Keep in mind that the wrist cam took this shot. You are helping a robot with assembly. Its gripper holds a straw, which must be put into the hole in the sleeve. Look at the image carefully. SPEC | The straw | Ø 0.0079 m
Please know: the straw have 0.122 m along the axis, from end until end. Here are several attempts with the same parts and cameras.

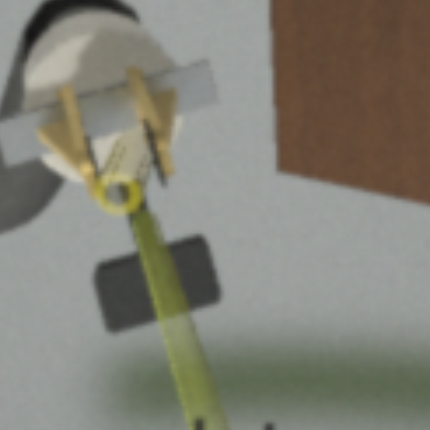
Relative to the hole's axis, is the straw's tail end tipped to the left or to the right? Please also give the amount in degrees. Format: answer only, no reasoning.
17° right
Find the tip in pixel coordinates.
(144, 220)

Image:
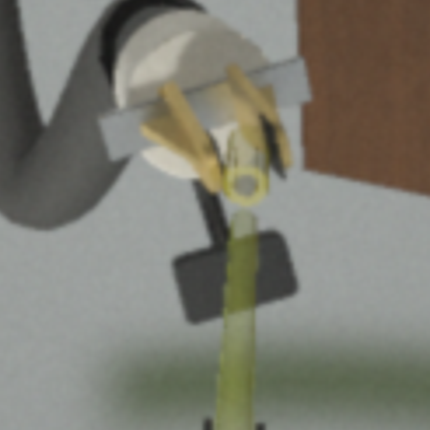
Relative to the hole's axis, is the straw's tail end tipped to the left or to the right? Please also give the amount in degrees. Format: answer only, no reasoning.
0°
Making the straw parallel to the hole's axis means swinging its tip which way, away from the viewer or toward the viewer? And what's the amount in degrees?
0°
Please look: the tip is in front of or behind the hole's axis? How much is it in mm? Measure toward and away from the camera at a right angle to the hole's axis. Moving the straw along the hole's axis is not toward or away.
0 mm
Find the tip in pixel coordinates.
(244, 219)

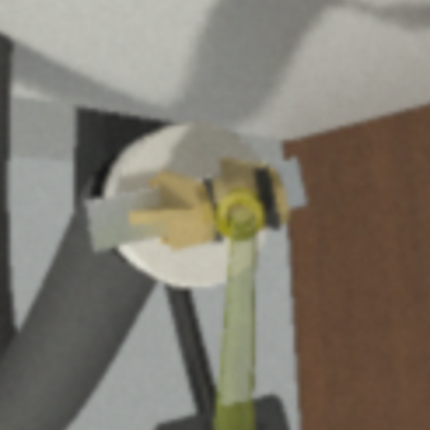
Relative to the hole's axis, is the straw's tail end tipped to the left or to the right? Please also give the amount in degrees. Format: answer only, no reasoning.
1° left
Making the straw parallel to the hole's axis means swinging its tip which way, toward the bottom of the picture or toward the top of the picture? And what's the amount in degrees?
24° down
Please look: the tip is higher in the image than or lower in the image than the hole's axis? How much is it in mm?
0 mm
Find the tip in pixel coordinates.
(244, 219)

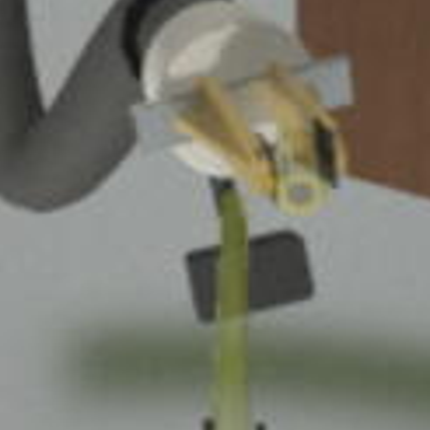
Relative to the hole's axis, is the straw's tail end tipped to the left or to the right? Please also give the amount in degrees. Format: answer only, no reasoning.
1° right
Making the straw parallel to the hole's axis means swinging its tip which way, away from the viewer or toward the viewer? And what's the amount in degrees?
3° away
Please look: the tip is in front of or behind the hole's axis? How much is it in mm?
4 mm in front
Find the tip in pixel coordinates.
(234, 201)

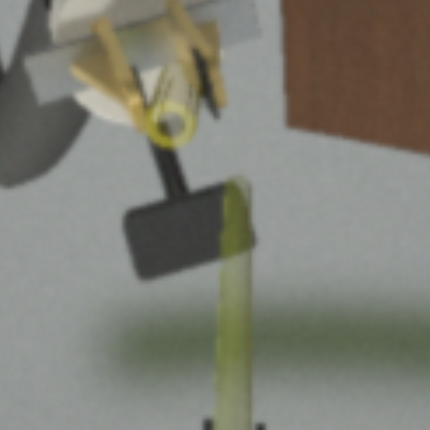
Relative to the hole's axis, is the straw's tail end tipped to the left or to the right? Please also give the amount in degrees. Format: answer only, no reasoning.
1° right
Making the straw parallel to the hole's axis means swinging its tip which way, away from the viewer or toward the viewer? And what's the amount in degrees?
4° away
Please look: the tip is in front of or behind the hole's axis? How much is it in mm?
15 mm behind
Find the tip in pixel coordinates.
(238, 185)

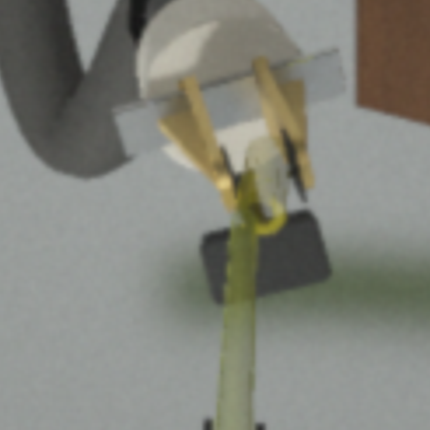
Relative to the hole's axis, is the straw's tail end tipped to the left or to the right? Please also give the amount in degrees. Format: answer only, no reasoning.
4° right
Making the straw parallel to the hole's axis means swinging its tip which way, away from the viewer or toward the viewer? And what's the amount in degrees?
7° toward
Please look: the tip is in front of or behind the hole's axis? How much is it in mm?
2 mm behind
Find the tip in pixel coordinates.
(244, 219)
